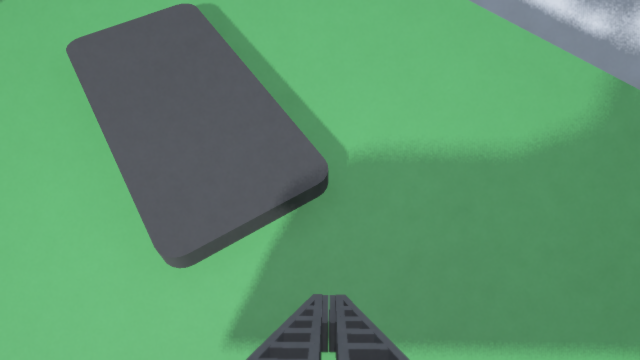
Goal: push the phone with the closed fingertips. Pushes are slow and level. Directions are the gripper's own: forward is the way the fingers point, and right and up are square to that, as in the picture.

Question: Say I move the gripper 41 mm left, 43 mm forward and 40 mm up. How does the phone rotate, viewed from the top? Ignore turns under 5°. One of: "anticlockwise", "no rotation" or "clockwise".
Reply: no rotation

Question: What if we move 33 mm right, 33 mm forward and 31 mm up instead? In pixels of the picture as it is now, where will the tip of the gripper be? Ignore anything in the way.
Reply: [414, 193]
